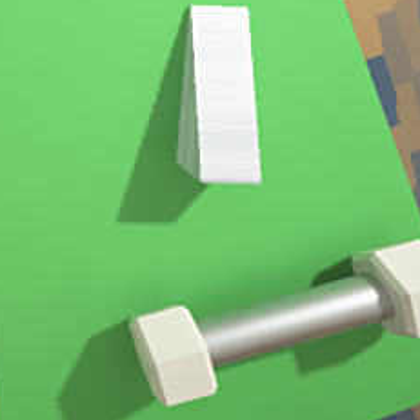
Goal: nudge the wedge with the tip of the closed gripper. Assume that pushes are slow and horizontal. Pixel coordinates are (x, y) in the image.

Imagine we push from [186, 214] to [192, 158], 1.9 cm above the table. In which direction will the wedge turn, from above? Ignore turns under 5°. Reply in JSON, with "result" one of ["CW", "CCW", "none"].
{"result": "CW"}
